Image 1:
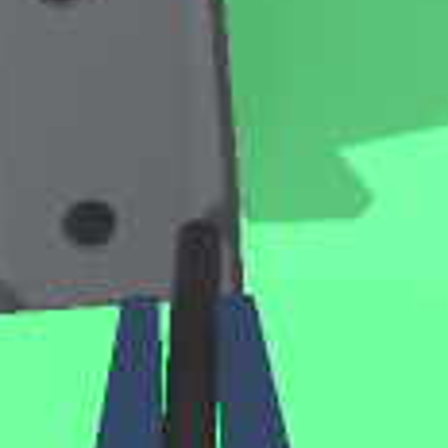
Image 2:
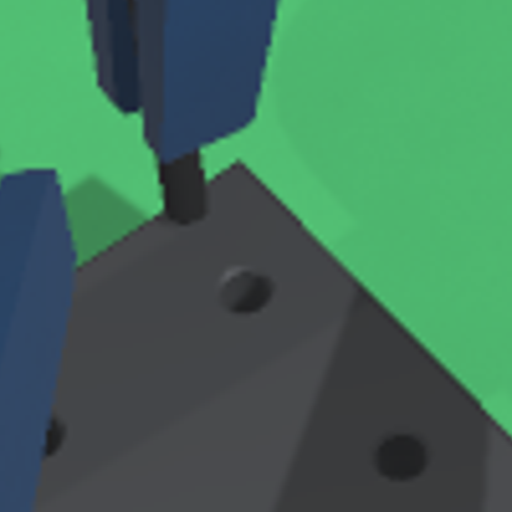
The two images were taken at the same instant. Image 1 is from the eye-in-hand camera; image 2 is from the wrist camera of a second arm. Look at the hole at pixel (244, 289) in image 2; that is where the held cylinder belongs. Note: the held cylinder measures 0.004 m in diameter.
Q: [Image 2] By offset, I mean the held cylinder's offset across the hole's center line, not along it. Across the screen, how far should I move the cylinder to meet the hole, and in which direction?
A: 3 mm to the right
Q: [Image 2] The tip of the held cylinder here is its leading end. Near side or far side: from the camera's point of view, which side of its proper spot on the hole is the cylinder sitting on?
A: Far side
